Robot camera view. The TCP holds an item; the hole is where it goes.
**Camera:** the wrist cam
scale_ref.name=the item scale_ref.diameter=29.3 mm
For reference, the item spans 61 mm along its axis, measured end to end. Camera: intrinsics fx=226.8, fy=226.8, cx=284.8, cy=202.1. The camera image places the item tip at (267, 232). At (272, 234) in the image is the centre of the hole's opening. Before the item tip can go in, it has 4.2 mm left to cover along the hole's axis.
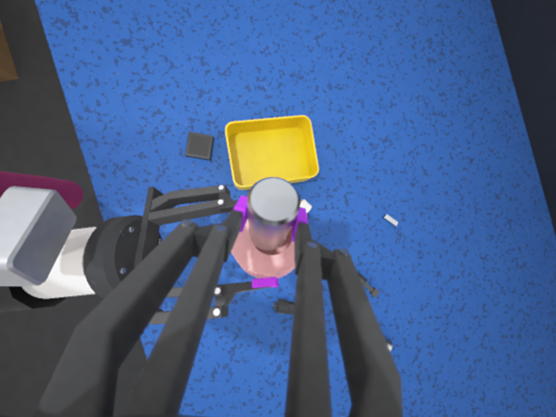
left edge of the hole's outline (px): (251, 234)
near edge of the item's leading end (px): (268, 248)
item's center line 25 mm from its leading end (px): (270, 221)
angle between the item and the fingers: 48°
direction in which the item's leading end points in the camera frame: [-0.13, 0.41, 0.90]
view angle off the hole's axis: 17°
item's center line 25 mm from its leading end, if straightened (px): (267, 221)
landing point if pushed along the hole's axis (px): (268, 233)
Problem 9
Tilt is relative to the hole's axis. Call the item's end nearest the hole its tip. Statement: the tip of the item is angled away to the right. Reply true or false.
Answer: false
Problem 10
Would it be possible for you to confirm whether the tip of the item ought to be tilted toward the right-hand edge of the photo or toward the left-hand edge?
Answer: It ought to be tilted toward the right-hand edge.
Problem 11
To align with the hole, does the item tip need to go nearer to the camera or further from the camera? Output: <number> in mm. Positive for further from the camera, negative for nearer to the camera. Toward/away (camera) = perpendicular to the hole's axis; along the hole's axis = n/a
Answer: -0.6
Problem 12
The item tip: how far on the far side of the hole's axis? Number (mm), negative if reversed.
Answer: +0.6
